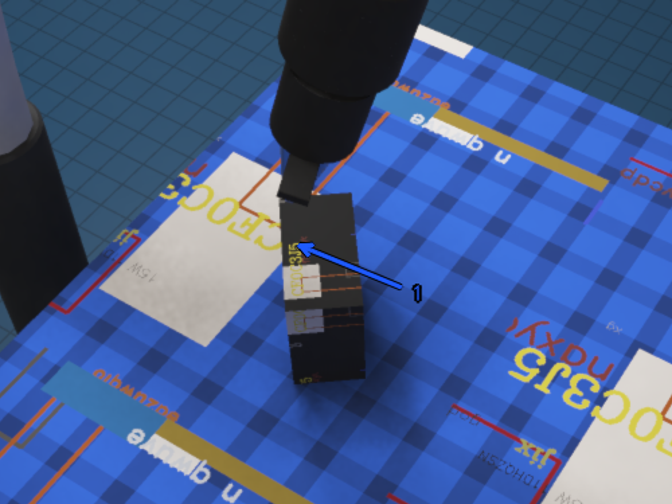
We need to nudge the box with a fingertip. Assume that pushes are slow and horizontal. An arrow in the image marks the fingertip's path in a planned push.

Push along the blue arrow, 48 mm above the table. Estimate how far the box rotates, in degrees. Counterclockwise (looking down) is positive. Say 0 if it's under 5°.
37
